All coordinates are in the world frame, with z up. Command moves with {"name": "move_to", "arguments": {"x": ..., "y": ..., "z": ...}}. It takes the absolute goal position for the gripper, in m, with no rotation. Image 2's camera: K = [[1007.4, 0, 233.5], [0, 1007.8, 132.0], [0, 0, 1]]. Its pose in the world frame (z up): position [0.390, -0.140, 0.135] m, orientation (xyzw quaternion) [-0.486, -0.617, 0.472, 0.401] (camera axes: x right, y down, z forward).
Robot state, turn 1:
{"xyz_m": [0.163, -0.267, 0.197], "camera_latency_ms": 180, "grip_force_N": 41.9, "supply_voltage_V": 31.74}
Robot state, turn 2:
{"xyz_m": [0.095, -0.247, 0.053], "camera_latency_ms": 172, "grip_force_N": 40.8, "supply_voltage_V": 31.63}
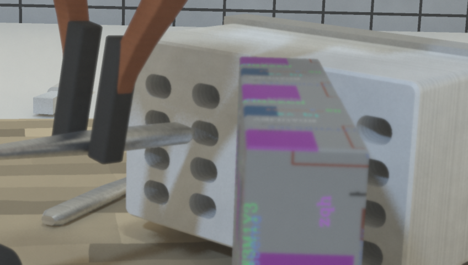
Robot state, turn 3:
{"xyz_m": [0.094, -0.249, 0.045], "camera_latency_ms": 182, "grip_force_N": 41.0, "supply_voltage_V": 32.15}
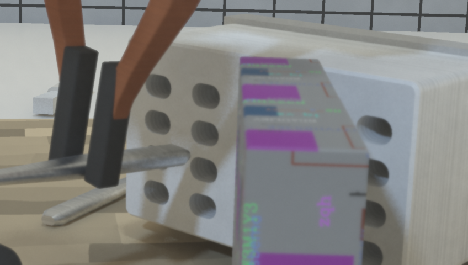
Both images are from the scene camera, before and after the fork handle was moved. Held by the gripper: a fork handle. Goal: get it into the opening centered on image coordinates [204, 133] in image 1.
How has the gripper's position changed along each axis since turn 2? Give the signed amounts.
[-0.001, -0.002, -0.008]

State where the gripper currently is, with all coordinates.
[0.094, -0.249, 0.045]
